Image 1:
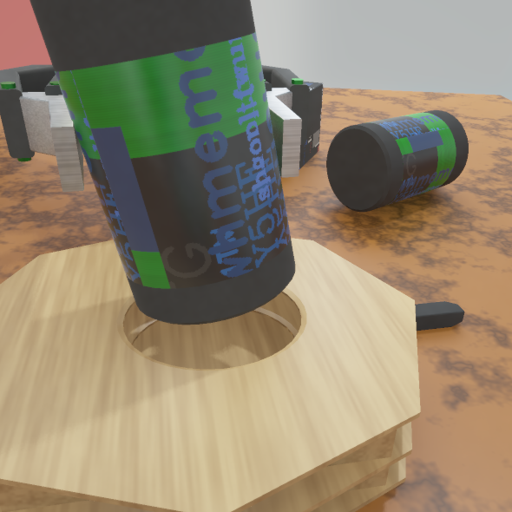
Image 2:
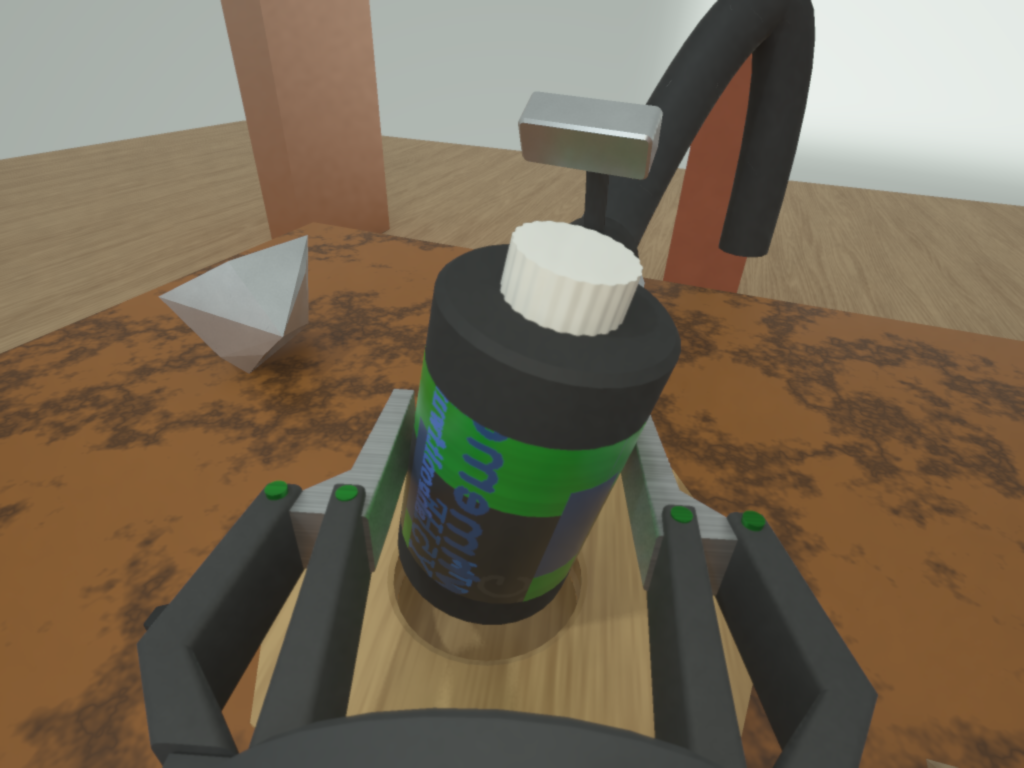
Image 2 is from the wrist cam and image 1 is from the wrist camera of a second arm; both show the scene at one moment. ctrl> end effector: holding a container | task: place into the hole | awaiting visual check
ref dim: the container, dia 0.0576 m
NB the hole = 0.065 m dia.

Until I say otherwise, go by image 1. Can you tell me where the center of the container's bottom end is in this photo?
(217, 284)
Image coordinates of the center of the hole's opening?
(213, 313)
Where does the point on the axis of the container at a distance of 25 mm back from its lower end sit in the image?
(200, 218)
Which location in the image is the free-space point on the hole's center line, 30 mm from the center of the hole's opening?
(211, 238)
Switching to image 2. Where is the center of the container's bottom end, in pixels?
(484, 544)
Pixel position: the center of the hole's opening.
(488, 567)
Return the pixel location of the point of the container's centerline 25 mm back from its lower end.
(499, 496)
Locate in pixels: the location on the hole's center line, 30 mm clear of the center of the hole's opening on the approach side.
(489, 506)
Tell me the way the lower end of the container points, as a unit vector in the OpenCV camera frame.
[-0.22, 0.76, 0.61]
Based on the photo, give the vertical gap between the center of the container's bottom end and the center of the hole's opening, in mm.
12.1
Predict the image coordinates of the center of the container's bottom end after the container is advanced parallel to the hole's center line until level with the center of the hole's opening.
(484, 567)
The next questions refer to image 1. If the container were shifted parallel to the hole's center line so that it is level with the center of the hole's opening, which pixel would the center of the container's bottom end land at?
(218, 312)
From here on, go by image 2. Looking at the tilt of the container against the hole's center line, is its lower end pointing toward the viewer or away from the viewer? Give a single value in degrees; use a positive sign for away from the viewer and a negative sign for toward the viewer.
5.3
